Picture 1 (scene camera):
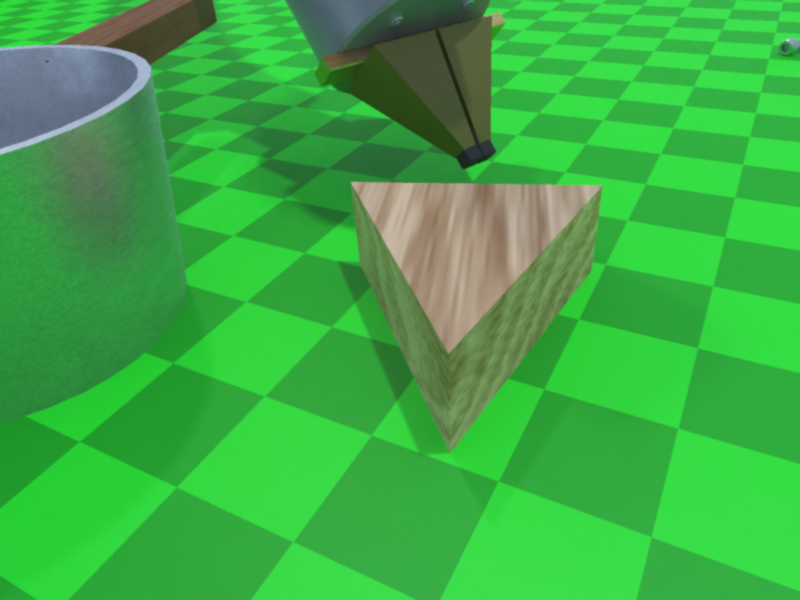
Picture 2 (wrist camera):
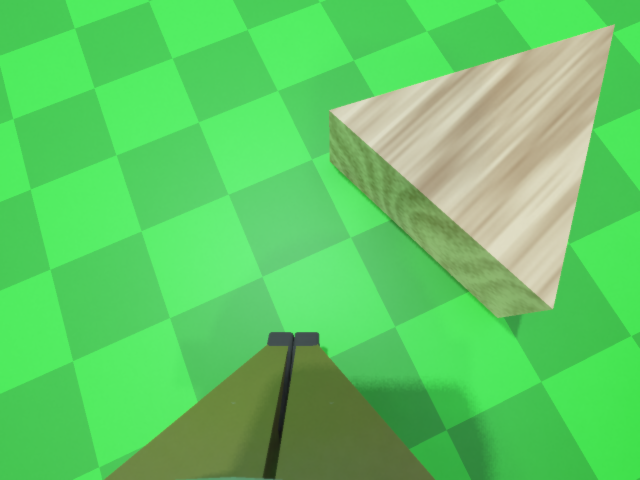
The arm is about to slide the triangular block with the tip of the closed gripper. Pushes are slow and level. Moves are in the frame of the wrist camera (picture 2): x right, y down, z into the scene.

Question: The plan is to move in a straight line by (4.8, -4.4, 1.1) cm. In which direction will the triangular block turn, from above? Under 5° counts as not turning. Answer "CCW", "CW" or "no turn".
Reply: no turn

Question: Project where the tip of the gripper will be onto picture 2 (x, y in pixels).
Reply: (452, 186)
